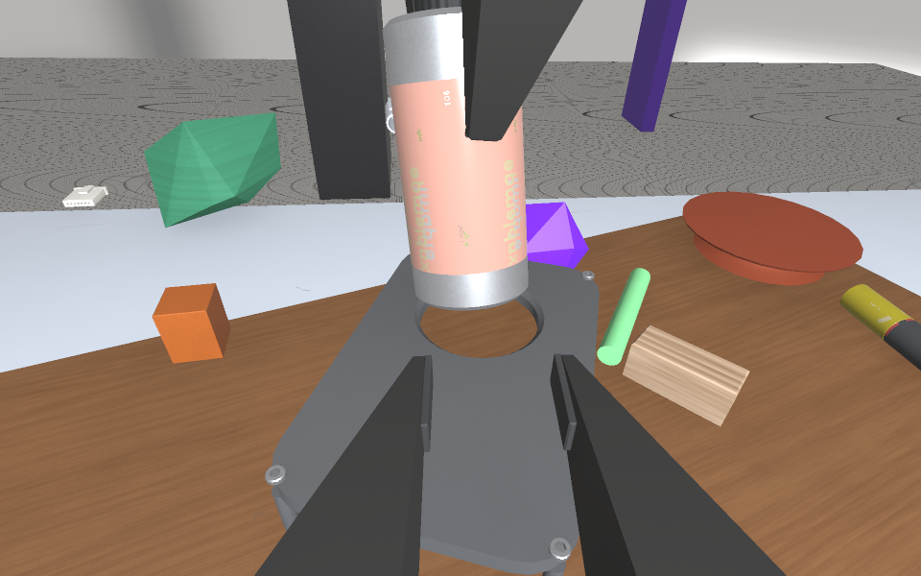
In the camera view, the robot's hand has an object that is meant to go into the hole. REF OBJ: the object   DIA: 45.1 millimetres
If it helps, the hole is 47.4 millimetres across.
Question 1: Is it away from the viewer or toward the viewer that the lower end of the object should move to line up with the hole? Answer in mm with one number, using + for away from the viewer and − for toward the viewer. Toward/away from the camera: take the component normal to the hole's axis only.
-6.5
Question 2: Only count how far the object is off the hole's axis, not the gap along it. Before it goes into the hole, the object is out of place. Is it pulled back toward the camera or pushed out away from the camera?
Pushed out
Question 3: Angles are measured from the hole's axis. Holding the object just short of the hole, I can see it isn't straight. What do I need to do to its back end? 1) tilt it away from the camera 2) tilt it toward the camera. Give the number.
2
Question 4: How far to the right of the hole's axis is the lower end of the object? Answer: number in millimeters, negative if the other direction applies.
-3.4
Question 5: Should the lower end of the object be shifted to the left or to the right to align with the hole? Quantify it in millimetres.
3.4 mm right
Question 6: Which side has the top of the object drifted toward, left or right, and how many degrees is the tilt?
Left, 7°
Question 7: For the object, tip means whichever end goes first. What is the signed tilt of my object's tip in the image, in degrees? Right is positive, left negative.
7°
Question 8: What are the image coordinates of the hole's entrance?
(479, 312)
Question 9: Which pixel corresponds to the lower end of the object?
(471, 290)
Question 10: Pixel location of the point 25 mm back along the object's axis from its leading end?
(466, 229)
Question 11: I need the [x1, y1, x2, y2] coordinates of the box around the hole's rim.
[419, 279, 539, 353]
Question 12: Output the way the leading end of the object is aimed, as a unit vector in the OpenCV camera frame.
[0.08, 0.93, 0.36]
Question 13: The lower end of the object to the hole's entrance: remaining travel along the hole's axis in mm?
6.1 mm
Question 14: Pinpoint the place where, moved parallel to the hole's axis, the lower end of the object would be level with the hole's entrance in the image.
(471, 302)
